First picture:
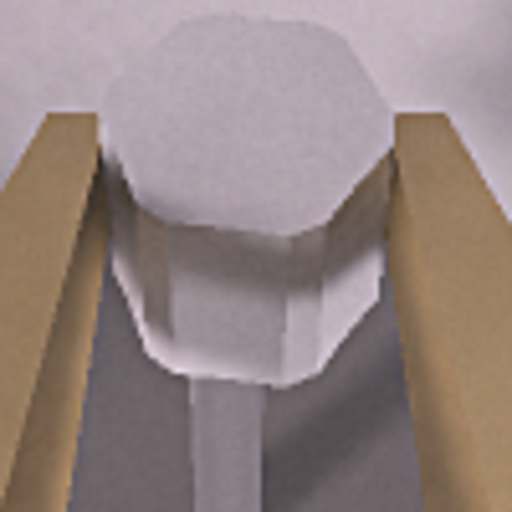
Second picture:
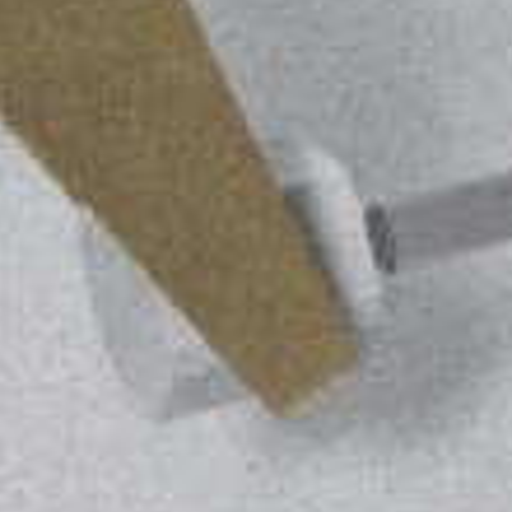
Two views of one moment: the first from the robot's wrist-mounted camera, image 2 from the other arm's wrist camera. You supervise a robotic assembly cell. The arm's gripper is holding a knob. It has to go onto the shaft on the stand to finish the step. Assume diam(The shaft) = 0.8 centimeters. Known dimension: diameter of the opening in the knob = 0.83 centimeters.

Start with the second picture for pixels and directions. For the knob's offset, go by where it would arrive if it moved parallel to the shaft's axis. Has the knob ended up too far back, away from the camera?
Yes
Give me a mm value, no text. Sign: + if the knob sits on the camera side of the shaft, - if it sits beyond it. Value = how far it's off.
-2
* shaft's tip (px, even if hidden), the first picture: (225, 304)
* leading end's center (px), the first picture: (246, 269)
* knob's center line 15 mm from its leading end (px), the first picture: (247, 175)
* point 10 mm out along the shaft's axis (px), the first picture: (224, 245)
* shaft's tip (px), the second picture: (381, 239)
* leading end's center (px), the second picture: (331, 247)
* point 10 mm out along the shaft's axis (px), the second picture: (296, 261)
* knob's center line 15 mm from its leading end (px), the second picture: (201, 281)
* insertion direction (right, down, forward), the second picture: [0.82, -0.26, 0.51]
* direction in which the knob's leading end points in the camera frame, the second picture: [0.82, -0.26, 0.51]
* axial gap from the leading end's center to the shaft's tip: 5 mm
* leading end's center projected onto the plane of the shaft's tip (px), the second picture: (373, 237)
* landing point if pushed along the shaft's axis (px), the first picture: (246, 298)
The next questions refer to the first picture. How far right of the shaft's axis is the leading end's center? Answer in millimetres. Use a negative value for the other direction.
+2
